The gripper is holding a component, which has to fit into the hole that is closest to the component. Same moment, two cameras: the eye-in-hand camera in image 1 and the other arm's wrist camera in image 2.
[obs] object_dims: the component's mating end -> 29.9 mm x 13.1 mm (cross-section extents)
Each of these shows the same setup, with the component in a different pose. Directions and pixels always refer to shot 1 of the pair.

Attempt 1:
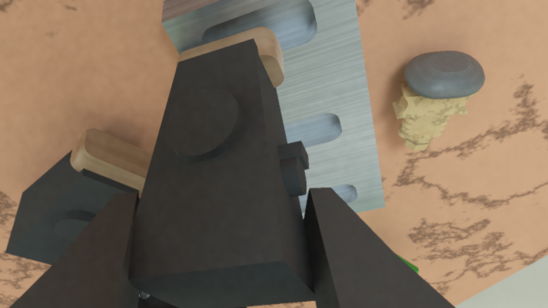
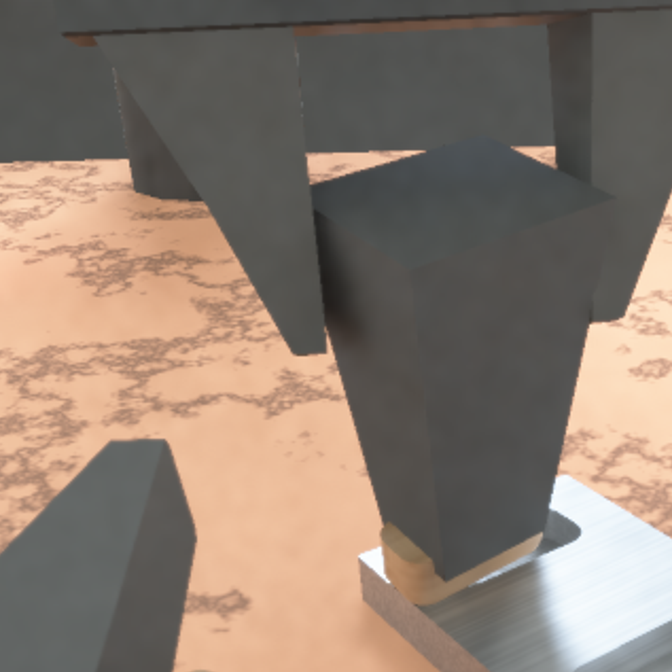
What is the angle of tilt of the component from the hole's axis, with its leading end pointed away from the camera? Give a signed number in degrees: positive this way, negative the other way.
-8

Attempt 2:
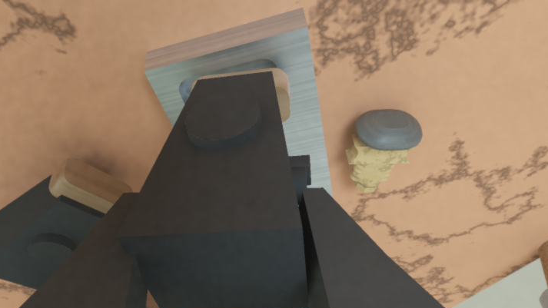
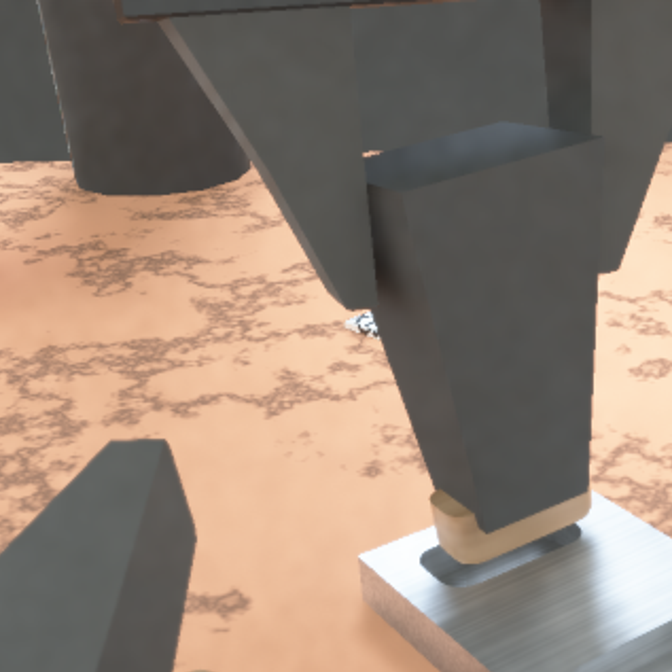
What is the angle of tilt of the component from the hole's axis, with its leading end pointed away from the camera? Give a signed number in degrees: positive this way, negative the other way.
5

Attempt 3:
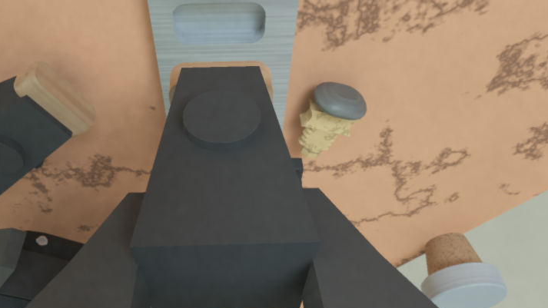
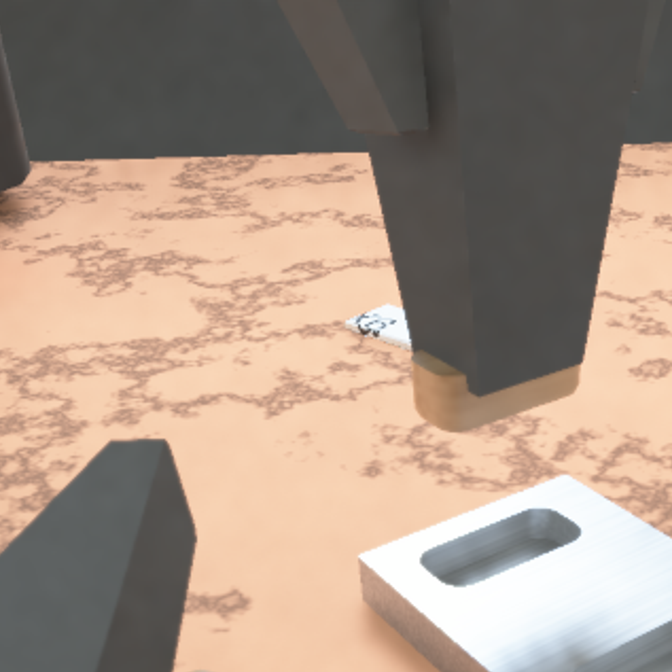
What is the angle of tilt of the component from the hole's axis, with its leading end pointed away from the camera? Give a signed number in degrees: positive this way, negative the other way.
0

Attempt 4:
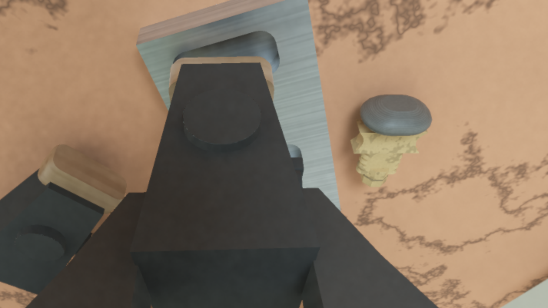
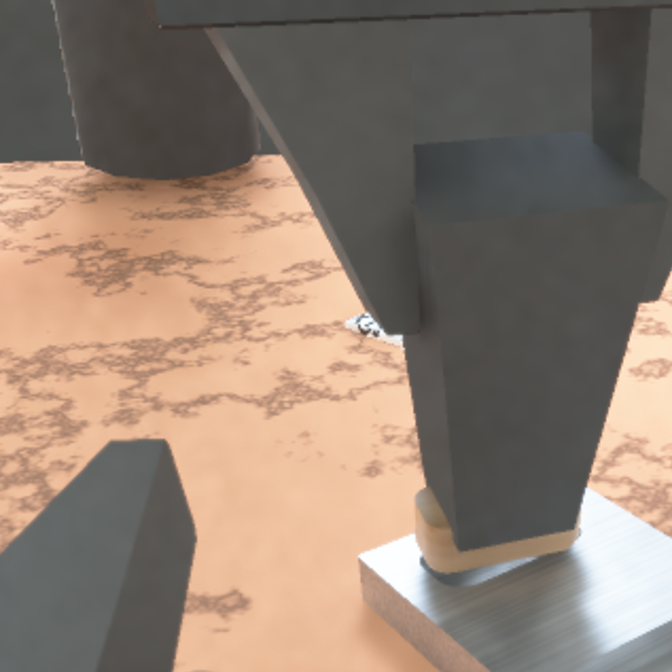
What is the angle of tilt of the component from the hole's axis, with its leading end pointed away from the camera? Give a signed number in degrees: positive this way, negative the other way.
-6

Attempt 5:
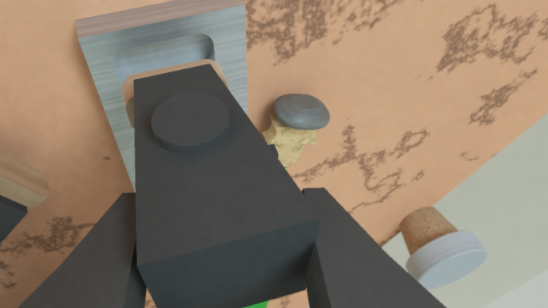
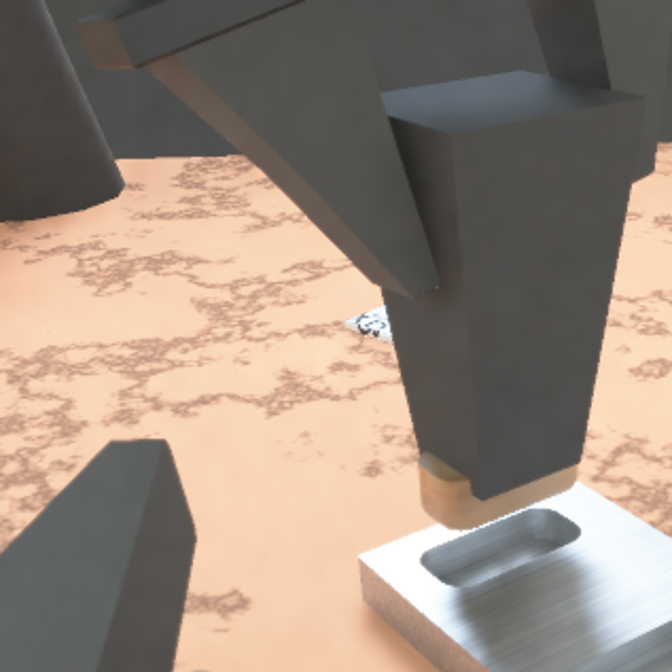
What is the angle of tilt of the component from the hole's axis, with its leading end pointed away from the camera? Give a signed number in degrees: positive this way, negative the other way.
0
